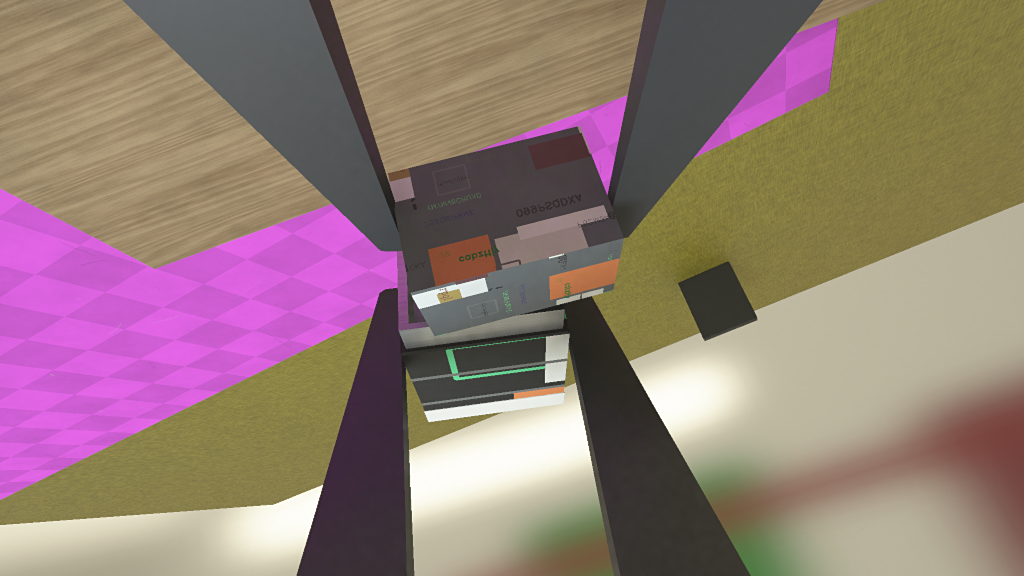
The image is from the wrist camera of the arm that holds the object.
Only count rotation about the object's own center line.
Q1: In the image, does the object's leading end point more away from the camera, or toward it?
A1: Away
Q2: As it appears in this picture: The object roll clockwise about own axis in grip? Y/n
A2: No
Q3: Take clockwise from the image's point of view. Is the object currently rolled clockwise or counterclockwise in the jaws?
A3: Counterclockwise
